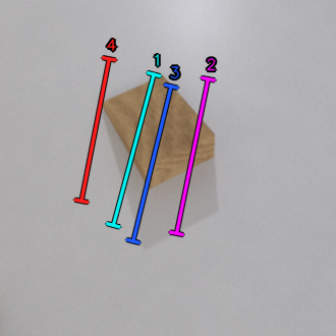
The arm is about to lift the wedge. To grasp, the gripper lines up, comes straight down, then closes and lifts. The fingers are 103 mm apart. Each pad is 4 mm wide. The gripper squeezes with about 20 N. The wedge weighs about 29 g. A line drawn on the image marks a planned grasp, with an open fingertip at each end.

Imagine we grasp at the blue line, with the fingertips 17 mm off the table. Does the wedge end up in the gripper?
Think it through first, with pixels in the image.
Open fingertips: (133, 241) and (171, 86)
Way in: clear.
The fingers overlap it by 10 mm from their tips.
They meet a corner or a slope.
That's too steep for friction to hold.
Answer: No
